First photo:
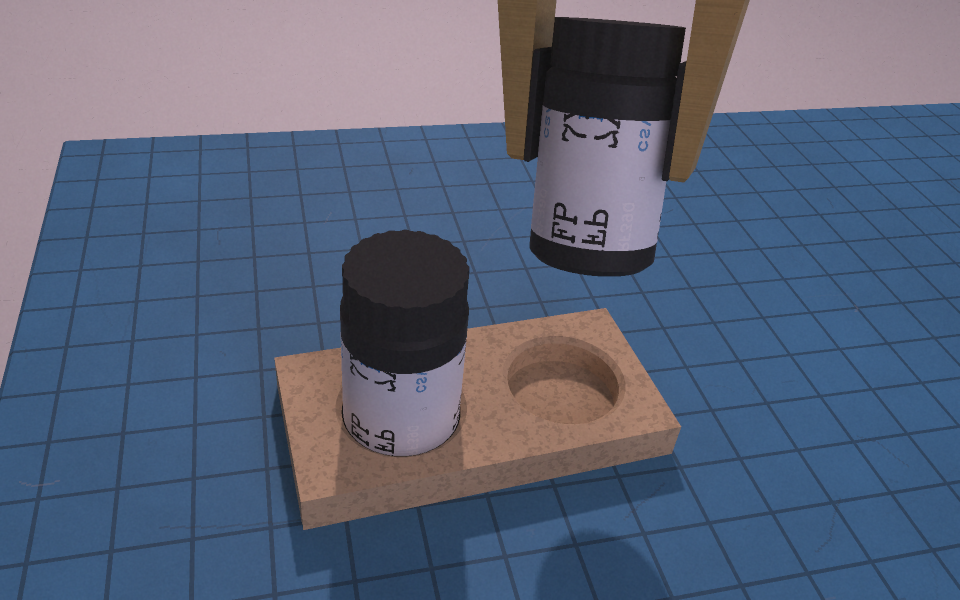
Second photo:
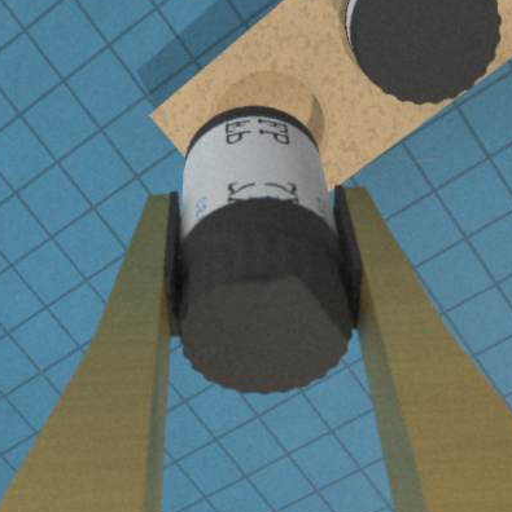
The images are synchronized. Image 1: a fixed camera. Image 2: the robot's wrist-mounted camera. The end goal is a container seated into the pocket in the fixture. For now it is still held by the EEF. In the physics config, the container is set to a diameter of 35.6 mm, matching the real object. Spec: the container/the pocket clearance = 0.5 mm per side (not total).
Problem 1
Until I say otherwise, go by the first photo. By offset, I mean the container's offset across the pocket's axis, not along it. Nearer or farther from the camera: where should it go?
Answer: farther
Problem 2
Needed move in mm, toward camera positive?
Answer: -1.2 mm
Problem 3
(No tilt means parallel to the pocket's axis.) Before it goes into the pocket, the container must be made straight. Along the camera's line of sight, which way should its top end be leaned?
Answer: Toward the camera
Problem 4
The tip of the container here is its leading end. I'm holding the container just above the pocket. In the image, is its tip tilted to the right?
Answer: Yes
